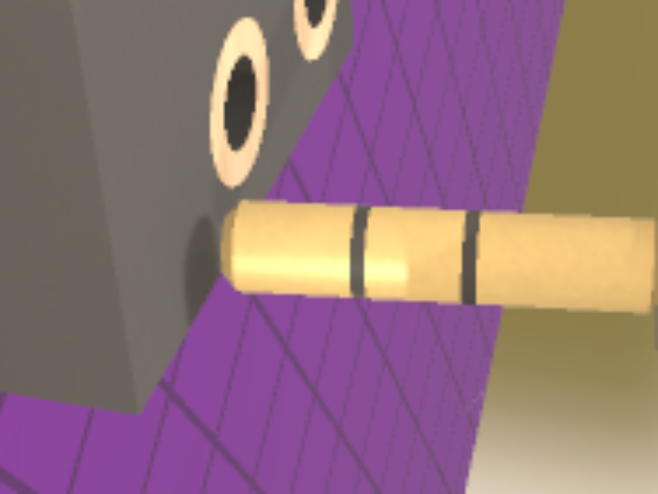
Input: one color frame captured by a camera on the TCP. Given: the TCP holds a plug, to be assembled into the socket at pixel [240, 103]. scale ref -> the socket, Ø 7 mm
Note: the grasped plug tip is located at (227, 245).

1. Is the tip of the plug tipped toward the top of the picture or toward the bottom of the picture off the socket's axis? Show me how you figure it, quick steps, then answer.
Tip at (227, 245)
20 mm back along its center line: (515, 259)
If it were straight, that would be at (510, 283)
The difference has a component of 23.1 px toward the top of the picture
At about 14.89 px/mm, that's 23.1 / 14.89 = 1.6 mm
Its back end leans asin(1.6 / 20) = 5° that way, so its tip points toward the bottom of the picture
Final answer: down

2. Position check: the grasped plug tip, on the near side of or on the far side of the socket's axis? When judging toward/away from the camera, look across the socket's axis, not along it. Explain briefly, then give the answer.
Tip at (227, 245), socket at (240, 103)
Gap along the axis ≈ 2.1 mm
Pushed straight in, it lands at (199, 241)
Its miss has a component of 25.0 px to the near side
Scale that way ≈ 4.67 px/mm
Offset = 25.0 / 4.67 = 5.4 mm
Final answer: near side

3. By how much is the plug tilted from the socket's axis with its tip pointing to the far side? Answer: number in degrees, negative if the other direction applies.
-8

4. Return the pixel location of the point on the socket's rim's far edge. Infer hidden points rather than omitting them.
(255, 107)

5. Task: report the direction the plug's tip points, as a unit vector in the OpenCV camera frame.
[-0.99, -0.06, 0.13]

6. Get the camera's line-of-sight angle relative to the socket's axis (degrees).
71

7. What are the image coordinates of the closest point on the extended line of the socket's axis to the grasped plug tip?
(267, 106)
